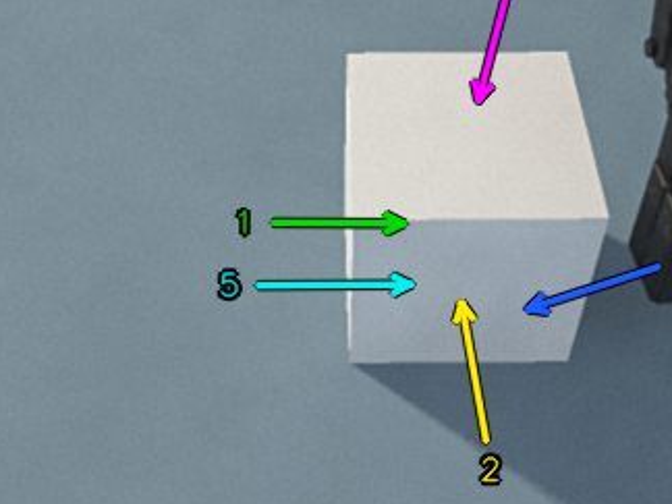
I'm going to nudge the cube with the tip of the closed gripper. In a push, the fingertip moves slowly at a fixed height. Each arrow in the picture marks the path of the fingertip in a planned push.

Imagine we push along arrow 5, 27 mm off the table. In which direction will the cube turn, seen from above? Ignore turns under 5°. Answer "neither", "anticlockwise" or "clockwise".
anticlockwise
